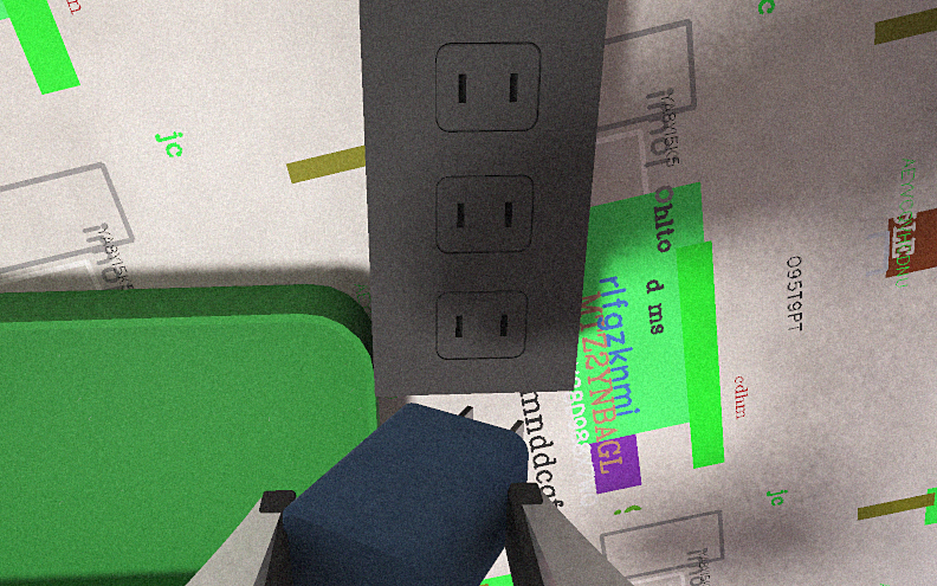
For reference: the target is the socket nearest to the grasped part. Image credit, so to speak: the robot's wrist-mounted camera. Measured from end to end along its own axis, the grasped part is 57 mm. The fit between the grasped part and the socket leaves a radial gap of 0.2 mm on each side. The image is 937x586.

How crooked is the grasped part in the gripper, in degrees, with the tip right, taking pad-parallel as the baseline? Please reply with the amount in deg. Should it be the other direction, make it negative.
+33
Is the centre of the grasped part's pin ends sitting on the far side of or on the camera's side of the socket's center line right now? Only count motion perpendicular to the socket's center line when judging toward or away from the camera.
far side
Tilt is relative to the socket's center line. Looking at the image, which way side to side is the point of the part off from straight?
Right
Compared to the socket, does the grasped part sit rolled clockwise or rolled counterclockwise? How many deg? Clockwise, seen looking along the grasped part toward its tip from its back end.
0°
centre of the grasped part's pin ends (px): x=495, y=424
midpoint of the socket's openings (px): x=481, y=325
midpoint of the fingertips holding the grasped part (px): x=402, y=516
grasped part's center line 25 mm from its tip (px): x=444, y=482
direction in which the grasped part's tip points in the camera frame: [0.50, -0.37, 0.78]
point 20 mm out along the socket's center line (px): x=491, y=355
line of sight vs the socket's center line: 24°
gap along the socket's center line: 42 mm
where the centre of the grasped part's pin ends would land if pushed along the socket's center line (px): x=475, y=349
